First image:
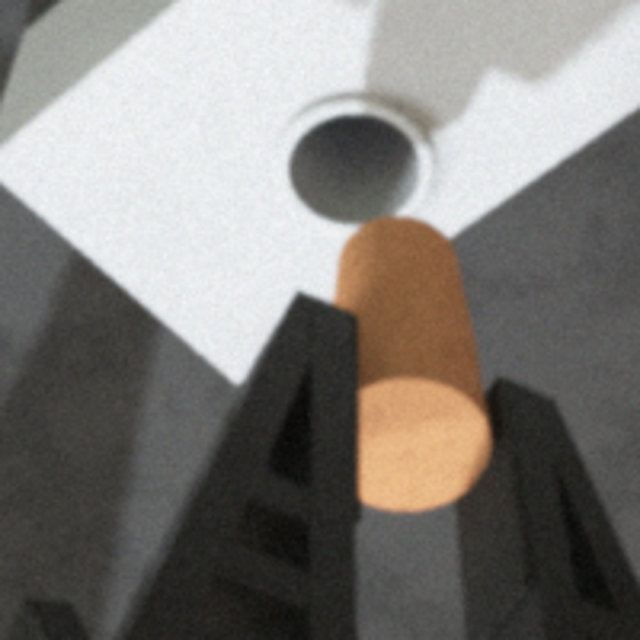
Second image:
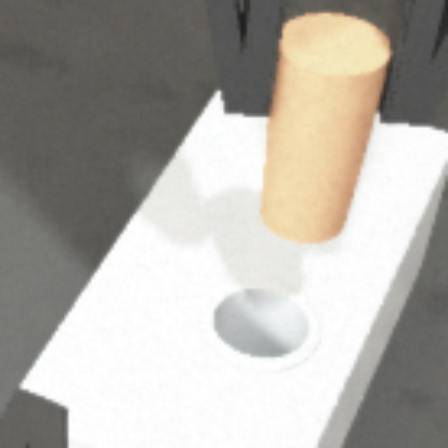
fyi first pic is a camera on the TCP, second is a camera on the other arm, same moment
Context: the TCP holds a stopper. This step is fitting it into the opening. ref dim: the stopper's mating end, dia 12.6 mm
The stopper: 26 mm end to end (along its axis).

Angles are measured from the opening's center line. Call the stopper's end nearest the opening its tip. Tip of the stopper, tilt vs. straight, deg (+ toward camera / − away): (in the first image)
-2°

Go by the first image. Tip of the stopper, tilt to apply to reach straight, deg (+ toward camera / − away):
2°

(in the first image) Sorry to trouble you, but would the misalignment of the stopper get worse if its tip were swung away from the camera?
Yes

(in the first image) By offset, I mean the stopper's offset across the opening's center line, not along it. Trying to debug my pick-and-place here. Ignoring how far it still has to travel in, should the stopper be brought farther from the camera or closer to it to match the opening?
Farther

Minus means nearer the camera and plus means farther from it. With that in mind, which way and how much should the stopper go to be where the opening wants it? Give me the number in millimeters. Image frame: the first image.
+0.7 mm

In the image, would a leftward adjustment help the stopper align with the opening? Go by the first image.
Yes

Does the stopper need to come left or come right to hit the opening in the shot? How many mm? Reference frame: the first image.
Left, 4.0 mm

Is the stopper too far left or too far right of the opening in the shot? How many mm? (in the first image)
Right, 4.0 mm
